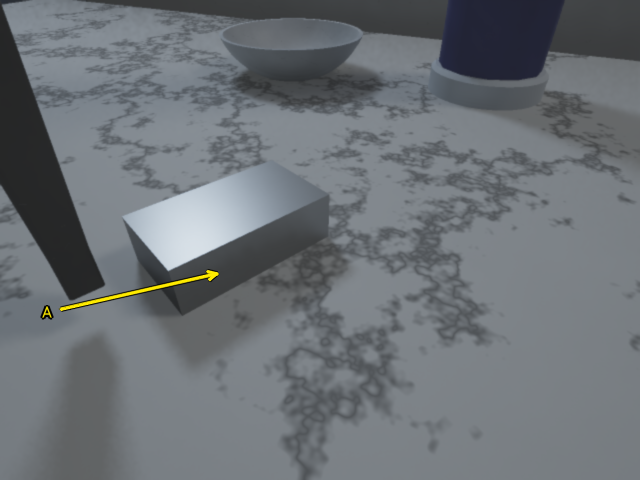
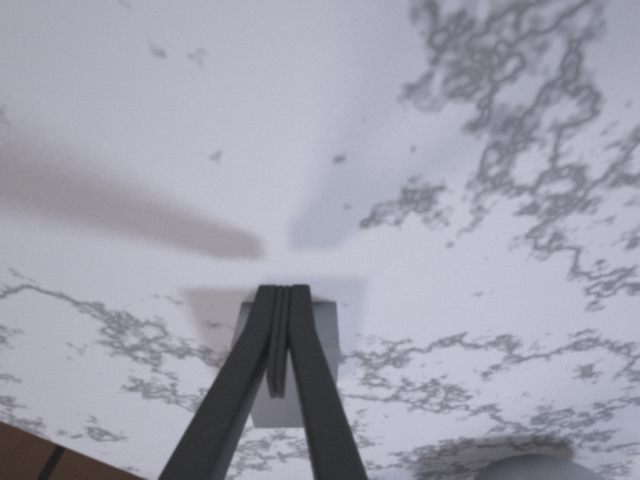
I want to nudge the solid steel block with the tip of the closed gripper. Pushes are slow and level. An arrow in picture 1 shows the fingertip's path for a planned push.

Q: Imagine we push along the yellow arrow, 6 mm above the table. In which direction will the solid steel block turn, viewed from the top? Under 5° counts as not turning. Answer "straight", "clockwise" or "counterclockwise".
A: counterclockwise
